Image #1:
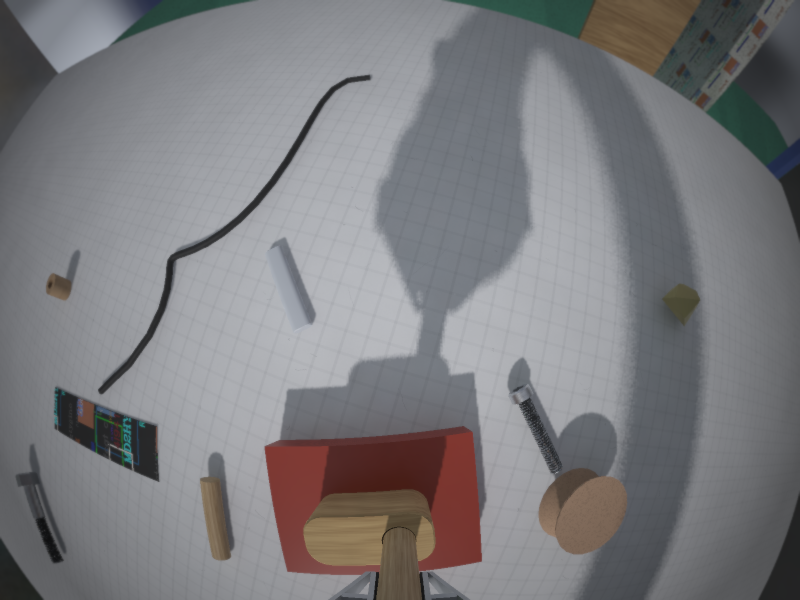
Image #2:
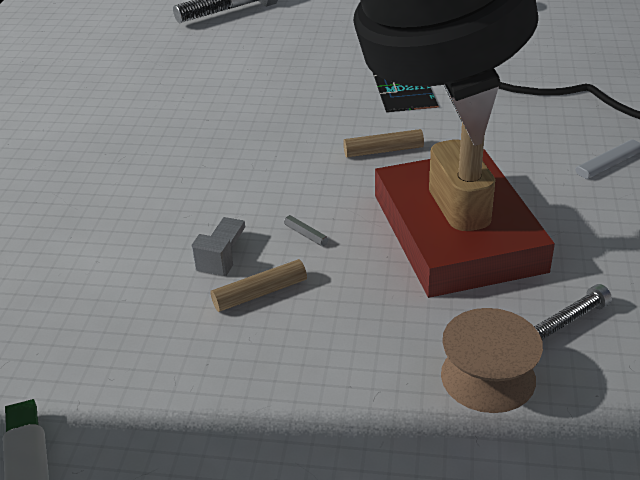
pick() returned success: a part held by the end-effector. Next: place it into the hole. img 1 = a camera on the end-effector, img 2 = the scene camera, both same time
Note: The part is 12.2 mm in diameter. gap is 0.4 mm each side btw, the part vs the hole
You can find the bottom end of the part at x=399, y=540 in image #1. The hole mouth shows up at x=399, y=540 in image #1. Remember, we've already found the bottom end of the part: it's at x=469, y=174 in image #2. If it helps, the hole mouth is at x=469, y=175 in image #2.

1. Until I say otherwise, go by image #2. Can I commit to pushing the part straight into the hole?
Yes. It's lined up and straight, so guide it straight in.
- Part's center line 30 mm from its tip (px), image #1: x=399, y=583
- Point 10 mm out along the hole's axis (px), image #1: x=399, y=553
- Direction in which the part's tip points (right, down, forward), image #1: [0.00, 0.26, 0.97]
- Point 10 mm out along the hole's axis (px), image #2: x=470, y=159
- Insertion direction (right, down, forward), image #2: [0.04, 0.78, 0.63]
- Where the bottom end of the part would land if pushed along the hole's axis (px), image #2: x=469, y=175
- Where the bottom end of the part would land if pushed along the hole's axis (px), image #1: x=399, y=540
